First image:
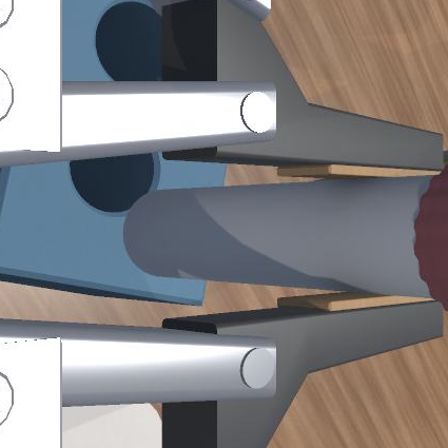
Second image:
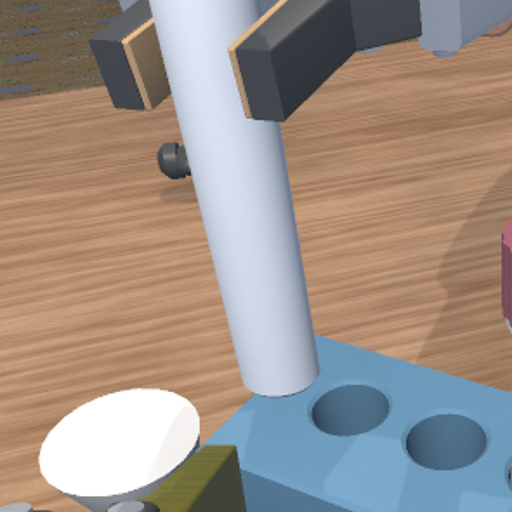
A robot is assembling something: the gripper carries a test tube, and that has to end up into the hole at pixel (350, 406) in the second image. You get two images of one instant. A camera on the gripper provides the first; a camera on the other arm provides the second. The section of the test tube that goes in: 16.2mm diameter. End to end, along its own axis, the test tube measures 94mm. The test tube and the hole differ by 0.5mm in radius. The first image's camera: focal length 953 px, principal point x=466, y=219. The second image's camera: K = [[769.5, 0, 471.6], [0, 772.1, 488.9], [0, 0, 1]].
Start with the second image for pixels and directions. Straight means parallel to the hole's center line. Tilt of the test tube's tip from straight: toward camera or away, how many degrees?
Toward, 4°
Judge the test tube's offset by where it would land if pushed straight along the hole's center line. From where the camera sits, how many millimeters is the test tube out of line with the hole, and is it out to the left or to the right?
12.8 mm, to the left
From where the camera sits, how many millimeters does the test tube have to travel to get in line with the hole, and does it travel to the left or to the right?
12.8 mm, to the right
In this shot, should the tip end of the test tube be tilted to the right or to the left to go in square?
It should be tilted to the right.
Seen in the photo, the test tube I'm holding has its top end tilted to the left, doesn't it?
No
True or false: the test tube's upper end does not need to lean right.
true
